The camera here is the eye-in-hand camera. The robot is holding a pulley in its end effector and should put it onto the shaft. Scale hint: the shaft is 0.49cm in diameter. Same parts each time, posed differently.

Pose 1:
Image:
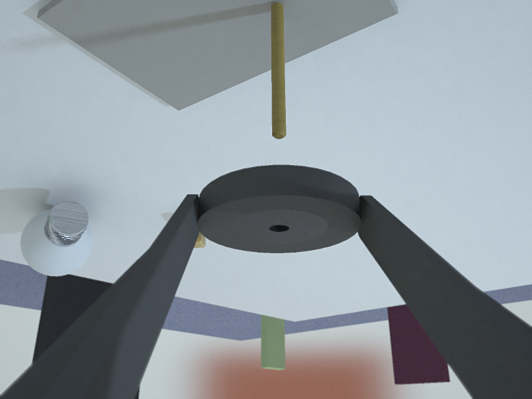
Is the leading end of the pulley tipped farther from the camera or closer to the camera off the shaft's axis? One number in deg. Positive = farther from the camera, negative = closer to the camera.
0

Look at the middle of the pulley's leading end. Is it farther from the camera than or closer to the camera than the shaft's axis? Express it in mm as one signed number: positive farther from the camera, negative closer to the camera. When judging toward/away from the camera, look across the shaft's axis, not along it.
0.3

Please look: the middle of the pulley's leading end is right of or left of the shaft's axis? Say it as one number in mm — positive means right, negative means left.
-0.4

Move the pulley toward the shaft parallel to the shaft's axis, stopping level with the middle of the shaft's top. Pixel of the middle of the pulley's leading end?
(277, 137)

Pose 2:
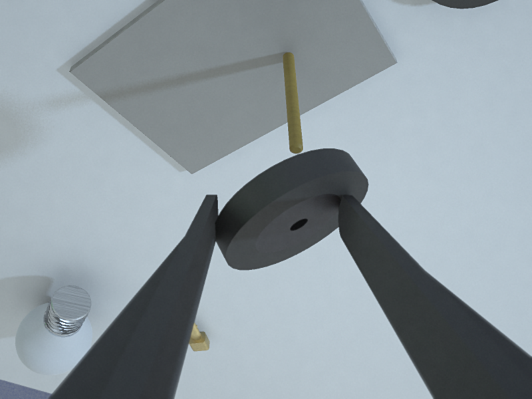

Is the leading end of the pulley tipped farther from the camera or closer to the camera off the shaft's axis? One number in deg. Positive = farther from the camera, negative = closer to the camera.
-15

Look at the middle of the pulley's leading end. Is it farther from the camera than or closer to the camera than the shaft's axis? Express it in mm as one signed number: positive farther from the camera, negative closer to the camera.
-0.5

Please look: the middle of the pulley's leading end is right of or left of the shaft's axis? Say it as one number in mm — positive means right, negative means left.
-5.3

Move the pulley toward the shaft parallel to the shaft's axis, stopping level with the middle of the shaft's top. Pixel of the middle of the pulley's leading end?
(281, 150)

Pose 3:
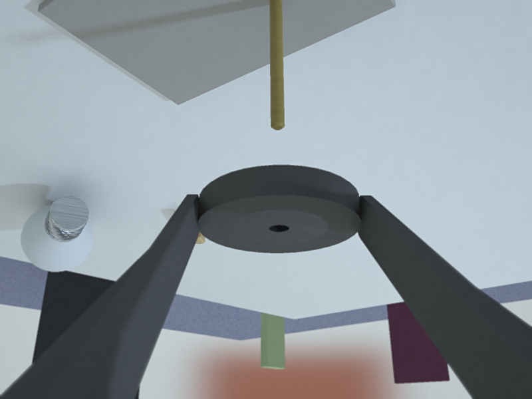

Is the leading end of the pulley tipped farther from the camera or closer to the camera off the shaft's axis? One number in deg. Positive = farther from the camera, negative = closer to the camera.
0

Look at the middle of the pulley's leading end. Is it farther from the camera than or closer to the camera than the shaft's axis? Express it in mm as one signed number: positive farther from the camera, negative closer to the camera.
0.0

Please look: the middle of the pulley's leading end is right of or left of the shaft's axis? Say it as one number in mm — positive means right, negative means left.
0.0

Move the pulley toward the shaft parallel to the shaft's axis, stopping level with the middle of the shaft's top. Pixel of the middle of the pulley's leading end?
(277, 127)

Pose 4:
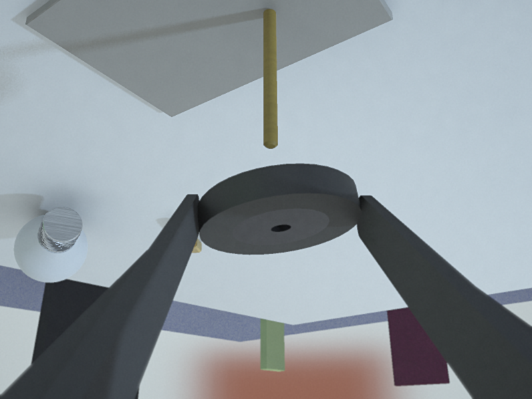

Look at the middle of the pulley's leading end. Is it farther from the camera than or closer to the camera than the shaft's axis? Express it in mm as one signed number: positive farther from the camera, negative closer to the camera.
2.1

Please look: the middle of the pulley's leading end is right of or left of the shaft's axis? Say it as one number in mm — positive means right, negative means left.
1.8

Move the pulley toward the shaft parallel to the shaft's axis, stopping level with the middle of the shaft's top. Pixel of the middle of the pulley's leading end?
(276, 149)

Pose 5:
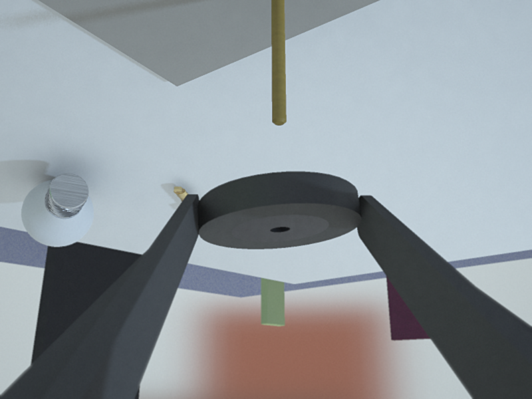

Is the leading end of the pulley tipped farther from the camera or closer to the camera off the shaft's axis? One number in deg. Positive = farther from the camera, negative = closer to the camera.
0

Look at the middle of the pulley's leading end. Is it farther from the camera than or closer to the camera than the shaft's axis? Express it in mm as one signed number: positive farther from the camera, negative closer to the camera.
1.6

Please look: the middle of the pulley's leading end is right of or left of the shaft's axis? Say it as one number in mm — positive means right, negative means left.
-0.8

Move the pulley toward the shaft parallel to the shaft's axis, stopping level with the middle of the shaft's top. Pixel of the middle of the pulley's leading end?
(276, 125)

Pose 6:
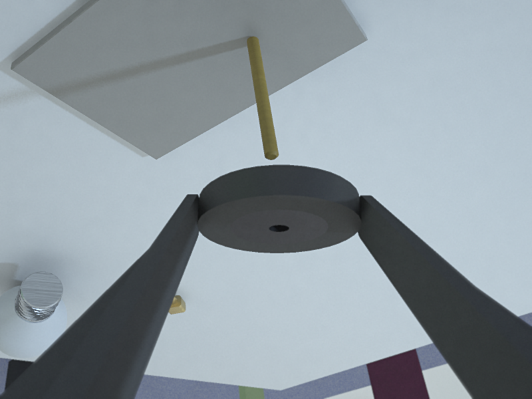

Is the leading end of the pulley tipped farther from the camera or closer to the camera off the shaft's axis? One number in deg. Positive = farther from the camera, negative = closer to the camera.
-8

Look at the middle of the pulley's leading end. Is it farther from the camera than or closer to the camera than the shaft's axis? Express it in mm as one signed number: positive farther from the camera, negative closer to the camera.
1.4

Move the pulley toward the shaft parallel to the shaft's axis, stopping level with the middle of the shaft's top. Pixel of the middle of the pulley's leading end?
(272, 159)

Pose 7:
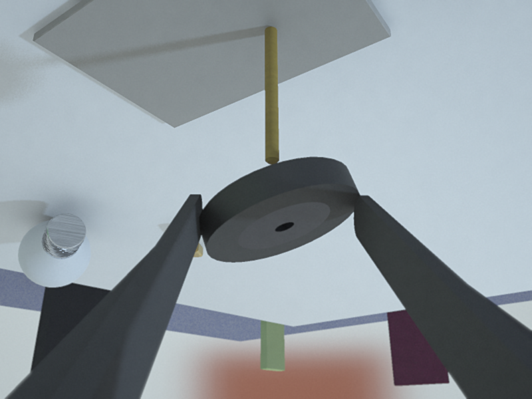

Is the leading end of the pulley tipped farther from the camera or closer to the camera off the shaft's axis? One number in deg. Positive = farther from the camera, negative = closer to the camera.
1

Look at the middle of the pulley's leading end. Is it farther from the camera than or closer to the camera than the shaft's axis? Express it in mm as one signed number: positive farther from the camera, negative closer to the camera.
-4.6

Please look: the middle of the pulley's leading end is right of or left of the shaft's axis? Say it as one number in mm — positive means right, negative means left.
0.6

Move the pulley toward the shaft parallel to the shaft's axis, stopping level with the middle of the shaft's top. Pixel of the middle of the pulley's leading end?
(273, 155)

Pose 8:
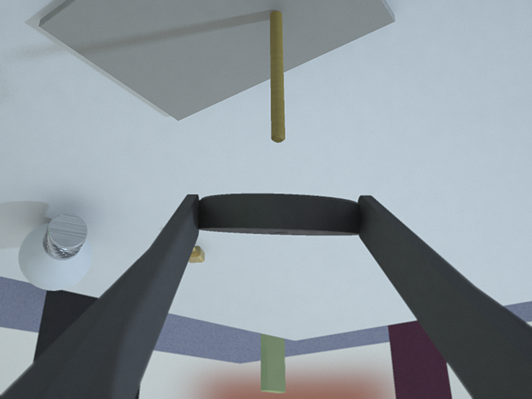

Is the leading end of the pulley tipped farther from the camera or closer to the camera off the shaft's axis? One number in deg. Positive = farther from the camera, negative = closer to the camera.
-20

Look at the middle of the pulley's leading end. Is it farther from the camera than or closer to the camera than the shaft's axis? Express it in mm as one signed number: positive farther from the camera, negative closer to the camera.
-0.2

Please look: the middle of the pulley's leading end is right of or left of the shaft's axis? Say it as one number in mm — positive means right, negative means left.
0.0

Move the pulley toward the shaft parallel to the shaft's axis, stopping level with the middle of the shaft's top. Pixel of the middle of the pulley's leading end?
(278, 139)
